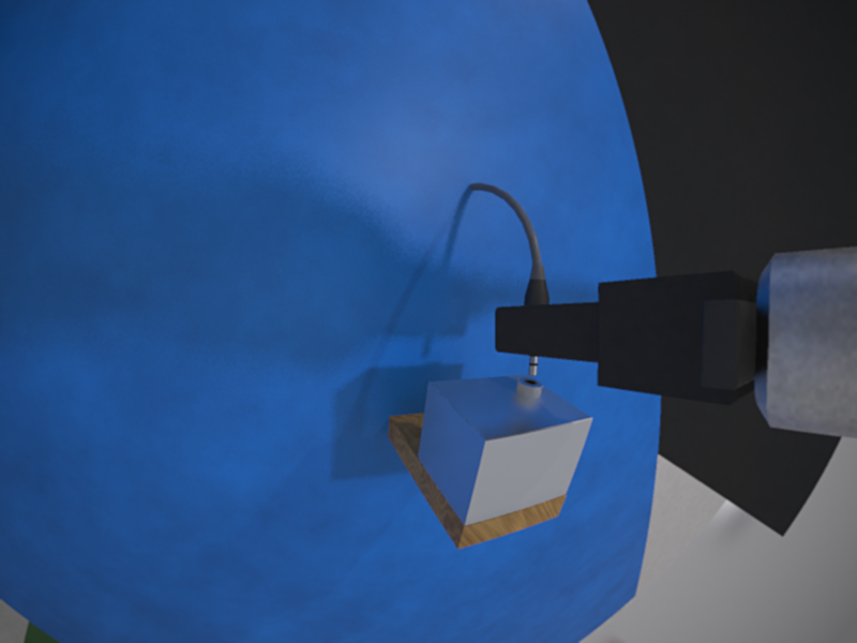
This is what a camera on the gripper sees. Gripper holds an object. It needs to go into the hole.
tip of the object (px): (532, 375)
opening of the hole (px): (530, 382)
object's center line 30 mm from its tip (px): (536, 299)
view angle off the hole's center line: 69°
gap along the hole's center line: 4.6 mm
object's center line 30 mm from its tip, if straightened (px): (548, 301)
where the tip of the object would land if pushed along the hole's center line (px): (530, 386)

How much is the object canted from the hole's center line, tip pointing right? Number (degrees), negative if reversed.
9

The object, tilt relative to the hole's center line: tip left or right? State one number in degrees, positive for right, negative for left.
9

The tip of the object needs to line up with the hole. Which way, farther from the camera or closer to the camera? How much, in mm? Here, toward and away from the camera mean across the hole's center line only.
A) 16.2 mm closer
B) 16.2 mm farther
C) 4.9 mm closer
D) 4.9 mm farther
D

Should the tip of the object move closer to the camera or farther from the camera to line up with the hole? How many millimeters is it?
farther, 4.9 mm

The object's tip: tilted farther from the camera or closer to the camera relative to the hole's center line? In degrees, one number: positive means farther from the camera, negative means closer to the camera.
-11

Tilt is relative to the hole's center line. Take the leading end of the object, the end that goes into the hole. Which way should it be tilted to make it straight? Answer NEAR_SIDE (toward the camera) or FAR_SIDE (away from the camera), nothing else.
FAR_SIDE
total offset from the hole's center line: 4.9 mm
